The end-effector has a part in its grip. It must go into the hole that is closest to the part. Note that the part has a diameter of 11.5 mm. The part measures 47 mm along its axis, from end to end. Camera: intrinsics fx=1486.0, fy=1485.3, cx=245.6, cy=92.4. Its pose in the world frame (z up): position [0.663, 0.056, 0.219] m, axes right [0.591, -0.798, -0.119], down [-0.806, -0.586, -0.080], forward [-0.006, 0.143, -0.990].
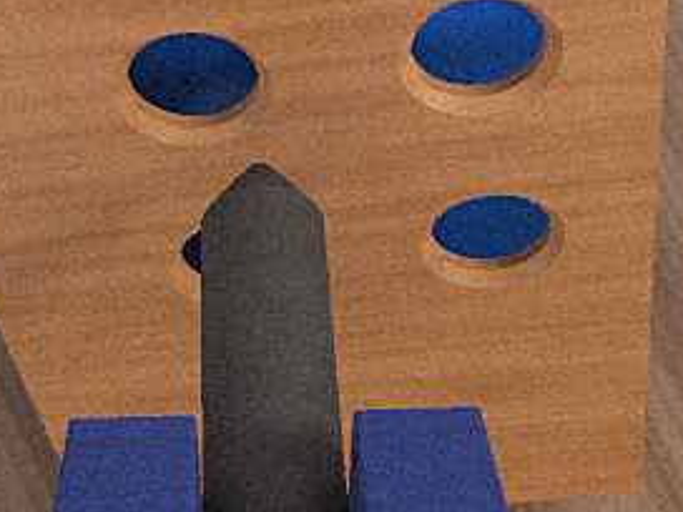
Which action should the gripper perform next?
Move the part 7 mm left and 6 mm towards the camera. Then push it straight in.

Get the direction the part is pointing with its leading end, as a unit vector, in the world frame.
[0.54, 0.53, -0.65]

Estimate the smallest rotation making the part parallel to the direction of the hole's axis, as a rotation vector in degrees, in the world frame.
[0, -1, -1]

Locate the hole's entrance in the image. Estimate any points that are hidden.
x=192, y=91

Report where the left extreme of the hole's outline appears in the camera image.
x=125, y=90

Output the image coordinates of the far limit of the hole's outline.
x=192, y=137

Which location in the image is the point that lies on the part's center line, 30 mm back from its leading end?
x=271, y=440

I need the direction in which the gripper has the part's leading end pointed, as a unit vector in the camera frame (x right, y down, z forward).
[-0.03, -0.69, 0.72]

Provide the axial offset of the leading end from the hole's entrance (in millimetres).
5 mm

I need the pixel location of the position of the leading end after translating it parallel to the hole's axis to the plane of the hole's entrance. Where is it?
x=259, y=131
